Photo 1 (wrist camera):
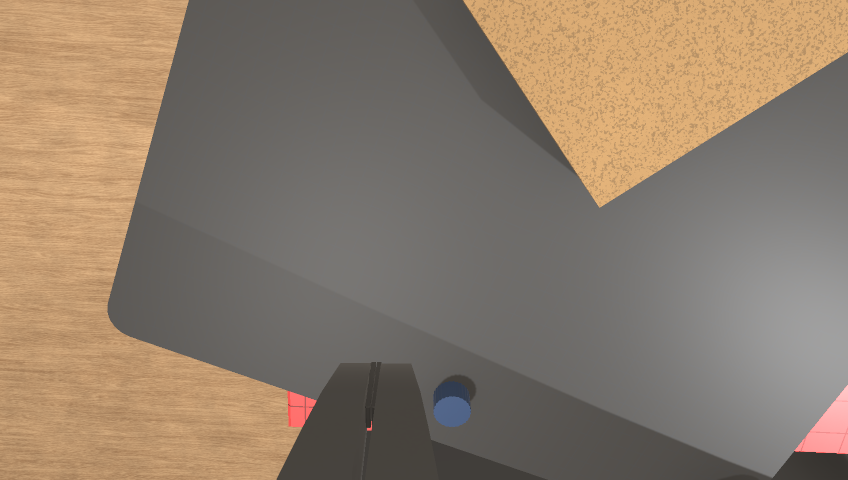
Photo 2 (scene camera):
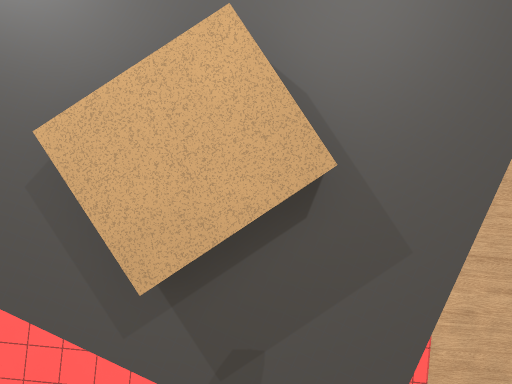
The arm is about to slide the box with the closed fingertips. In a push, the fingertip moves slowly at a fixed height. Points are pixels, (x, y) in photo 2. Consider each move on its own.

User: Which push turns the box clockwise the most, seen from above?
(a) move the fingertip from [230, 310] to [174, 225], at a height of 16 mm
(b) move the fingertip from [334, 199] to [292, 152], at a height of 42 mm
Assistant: (a)

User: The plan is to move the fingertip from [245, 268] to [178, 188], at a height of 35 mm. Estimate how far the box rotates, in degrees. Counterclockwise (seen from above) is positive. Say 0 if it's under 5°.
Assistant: -17

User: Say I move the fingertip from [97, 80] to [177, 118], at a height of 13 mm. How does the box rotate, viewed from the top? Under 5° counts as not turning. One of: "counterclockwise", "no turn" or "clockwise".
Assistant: clockwise

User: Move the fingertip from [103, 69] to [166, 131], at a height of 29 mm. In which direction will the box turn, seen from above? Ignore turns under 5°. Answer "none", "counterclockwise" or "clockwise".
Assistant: none

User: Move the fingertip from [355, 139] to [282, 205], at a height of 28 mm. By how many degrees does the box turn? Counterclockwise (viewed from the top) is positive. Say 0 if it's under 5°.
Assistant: -22

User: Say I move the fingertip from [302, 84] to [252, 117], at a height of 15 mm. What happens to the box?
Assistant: It slides along with almost no turn.

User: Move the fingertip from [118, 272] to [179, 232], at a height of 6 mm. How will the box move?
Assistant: It slides, and turns counterclockwise by about 15° (seen from above).

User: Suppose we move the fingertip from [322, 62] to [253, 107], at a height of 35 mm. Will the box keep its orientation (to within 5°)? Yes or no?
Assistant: Yes

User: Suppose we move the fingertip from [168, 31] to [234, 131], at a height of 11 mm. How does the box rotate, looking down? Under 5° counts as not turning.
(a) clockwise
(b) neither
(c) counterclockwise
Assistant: a

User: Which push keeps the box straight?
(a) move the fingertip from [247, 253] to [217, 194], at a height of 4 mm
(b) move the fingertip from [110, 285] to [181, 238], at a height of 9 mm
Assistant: (a)
